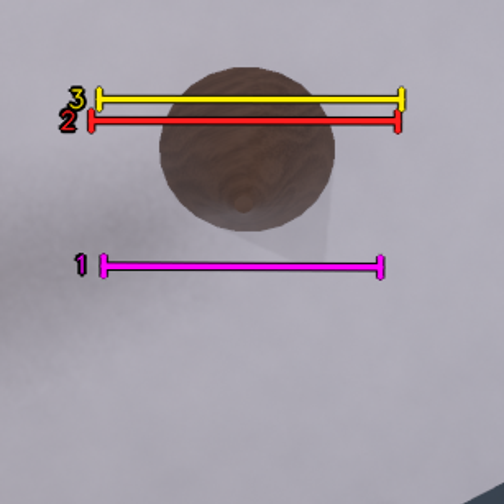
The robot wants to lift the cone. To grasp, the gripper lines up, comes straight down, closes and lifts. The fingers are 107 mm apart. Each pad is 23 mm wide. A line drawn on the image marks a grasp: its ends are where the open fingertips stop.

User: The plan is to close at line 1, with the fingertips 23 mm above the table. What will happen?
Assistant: The fingers miss it, and close on air.
